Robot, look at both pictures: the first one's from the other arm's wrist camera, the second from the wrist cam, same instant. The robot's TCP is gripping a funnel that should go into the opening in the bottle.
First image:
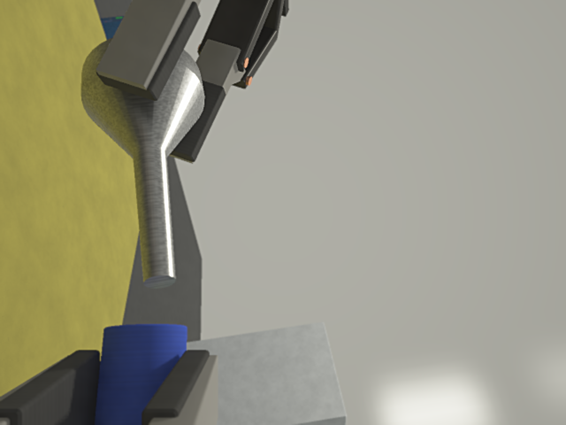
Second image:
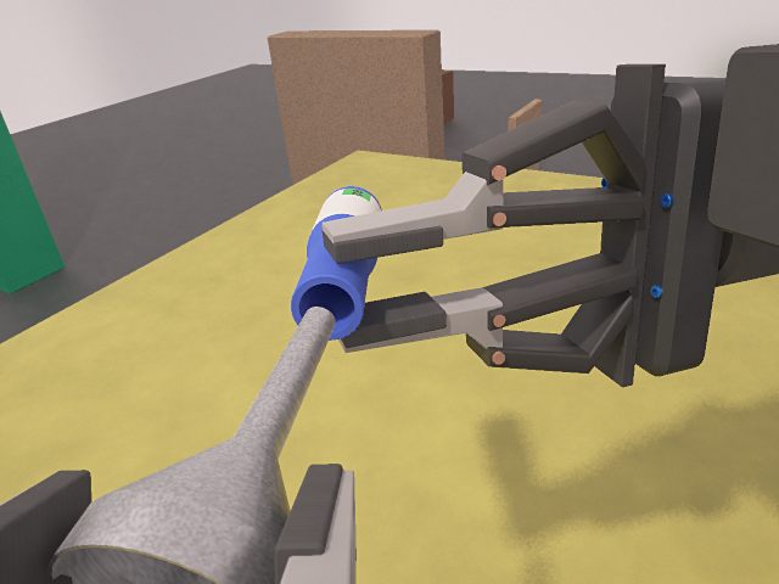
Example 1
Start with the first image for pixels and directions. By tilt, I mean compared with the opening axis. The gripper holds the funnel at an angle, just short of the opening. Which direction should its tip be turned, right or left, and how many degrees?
Left, 7 degrees
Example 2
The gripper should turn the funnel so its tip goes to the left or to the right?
So the tip goes to the left.
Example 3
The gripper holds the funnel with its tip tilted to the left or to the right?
The tip is tilted to the right.
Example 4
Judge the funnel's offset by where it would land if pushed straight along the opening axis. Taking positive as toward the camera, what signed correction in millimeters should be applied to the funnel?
-1 mm
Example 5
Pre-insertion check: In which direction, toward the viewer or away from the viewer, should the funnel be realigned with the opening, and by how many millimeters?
Away from the viewer, 1 mm
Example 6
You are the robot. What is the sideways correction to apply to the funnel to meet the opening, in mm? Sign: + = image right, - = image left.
-3 mm
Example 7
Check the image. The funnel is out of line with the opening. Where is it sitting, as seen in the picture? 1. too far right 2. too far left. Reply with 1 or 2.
1
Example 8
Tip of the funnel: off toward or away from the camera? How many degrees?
Toward, 15°
